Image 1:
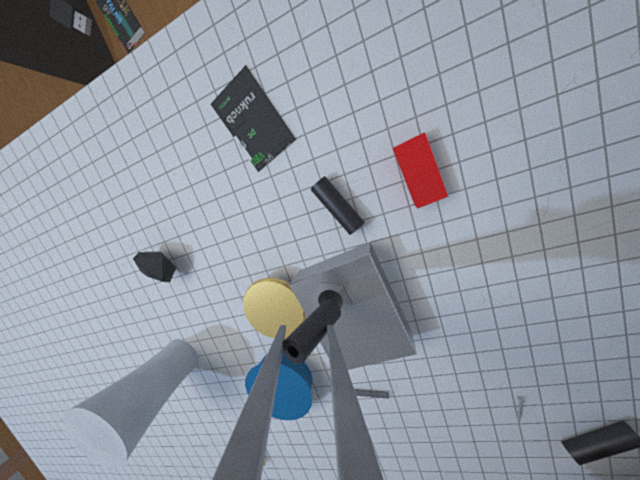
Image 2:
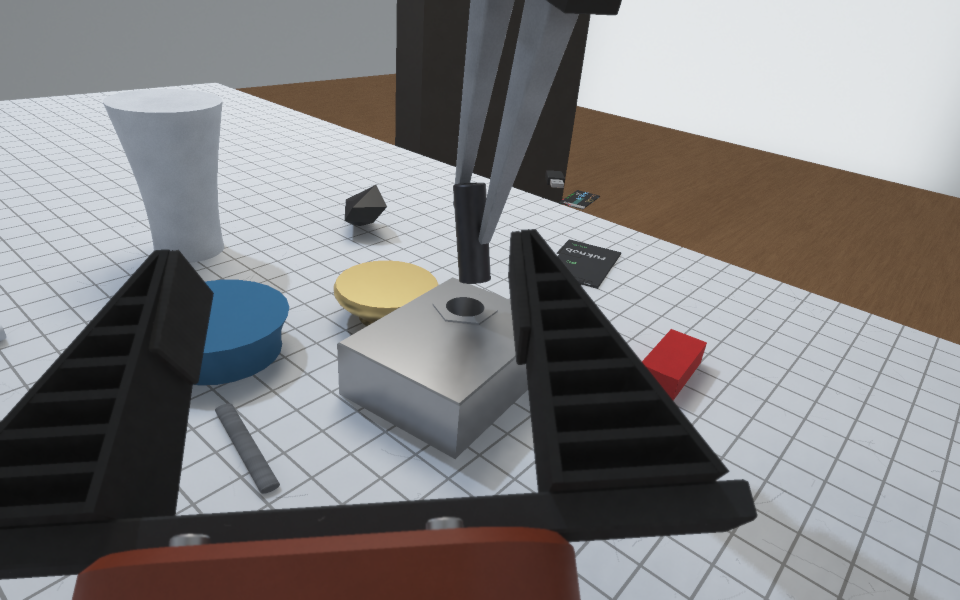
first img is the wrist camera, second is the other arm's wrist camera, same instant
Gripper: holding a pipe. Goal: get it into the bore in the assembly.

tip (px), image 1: [330, 310]
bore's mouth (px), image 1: [330, 301]
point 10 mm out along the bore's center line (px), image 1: [328, 307]
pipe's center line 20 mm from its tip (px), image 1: [317, 324]
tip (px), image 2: [475, 280]
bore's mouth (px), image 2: [465, 306]
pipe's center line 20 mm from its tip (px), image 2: [472, 241]
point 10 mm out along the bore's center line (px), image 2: [466, 289]
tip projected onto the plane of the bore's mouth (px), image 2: [472, 308]
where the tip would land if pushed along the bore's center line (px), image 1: [334, 298]

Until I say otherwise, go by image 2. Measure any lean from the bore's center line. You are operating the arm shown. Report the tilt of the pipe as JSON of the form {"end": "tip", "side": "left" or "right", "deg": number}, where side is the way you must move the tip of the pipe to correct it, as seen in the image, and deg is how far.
{"end": "tip", "side": "left", "deg": 7.9}

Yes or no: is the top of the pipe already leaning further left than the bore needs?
yes

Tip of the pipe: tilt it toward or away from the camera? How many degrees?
Away, 14.0°

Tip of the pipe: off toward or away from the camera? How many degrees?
Toward, 14.0°

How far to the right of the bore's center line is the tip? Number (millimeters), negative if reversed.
+3.9

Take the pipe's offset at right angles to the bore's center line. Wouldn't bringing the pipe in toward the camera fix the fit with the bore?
No

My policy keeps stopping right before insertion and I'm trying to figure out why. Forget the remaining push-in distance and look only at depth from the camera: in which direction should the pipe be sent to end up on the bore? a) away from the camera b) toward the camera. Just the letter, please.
a
